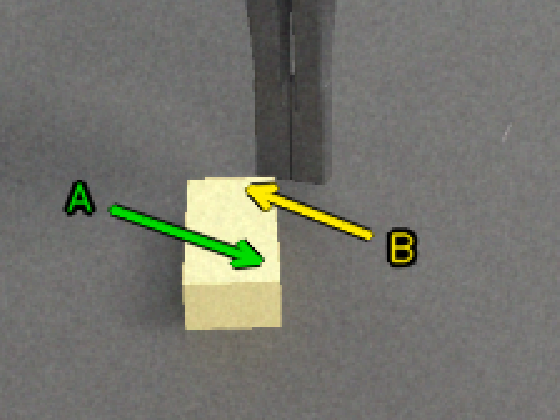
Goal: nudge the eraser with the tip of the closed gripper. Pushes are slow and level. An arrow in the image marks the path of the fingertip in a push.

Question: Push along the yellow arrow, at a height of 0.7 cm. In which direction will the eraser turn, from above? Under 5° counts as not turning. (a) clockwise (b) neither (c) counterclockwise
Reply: c
